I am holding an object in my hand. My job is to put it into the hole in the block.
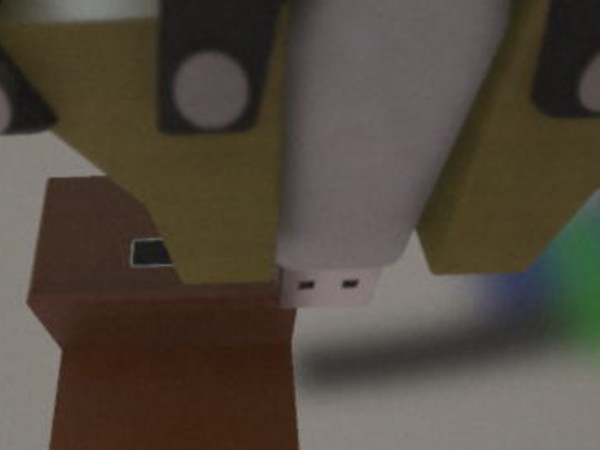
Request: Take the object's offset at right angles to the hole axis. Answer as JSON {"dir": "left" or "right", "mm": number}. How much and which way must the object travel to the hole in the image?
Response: {"dir": "left", "mm": 21.9}
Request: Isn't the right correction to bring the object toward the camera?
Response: No
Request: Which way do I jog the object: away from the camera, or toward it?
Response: away
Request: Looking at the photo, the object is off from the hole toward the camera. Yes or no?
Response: Yes
